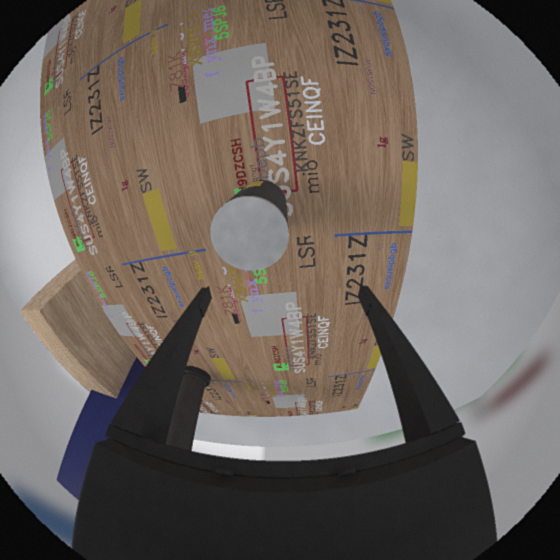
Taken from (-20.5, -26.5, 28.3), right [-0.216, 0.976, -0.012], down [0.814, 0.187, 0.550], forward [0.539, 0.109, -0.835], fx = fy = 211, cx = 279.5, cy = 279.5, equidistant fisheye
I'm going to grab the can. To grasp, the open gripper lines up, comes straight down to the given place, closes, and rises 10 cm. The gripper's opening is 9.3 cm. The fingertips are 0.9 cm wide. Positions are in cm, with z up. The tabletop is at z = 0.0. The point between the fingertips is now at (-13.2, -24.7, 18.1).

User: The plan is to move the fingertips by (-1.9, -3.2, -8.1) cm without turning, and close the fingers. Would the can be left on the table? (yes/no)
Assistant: no
